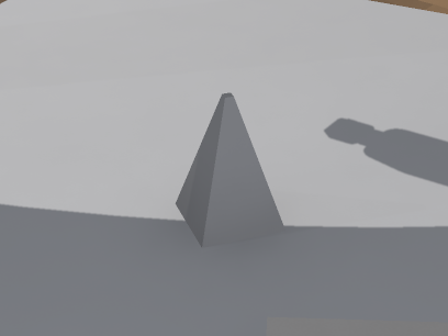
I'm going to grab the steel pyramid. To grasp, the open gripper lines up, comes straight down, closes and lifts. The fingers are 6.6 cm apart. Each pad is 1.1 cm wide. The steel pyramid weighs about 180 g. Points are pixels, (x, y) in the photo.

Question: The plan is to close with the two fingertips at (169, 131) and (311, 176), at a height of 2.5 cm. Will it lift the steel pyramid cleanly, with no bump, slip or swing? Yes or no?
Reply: No
